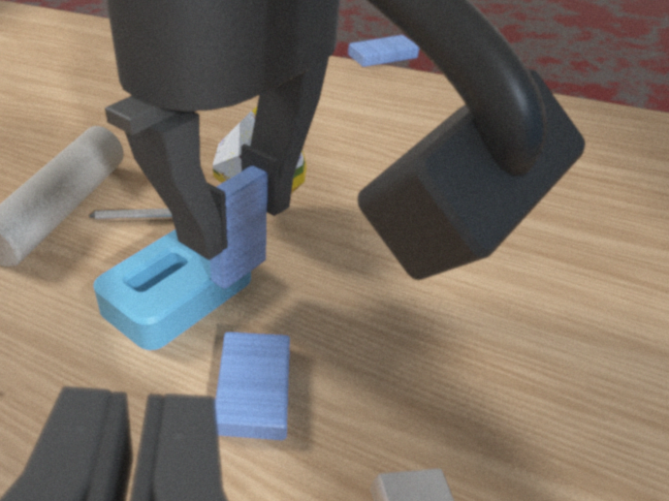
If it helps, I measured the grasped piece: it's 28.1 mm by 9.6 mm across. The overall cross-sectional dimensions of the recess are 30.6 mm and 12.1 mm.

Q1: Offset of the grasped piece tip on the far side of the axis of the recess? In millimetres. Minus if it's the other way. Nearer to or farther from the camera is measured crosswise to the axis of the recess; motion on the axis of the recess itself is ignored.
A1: -9.1

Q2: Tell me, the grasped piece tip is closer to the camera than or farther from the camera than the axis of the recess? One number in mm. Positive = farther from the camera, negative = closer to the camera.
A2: -9.1

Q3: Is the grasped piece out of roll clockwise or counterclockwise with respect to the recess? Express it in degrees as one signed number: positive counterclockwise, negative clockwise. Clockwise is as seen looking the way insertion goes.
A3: 0

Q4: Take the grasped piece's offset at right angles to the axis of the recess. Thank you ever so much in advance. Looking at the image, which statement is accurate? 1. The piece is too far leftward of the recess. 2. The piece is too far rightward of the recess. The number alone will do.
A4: 2
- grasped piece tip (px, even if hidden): (239, 270)
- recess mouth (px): (157, 268)
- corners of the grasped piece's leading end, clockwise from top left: (212, 280), (252, 252), (265, 260), (224, 289)
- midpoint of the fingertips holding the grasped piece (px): (235, 223)
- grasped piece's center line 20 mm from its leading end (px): (238, 235)
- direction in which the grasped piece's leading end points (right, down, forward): [0.06, 0.74, 0.67]
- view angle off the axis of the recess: 50°
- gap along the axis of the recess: 2.5 mm
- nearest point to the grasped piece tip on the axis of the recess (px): (157, 264)
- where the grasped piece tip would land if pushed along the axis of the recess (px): (239, 274)
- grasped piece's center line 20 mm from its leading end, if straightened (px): (238, 235)
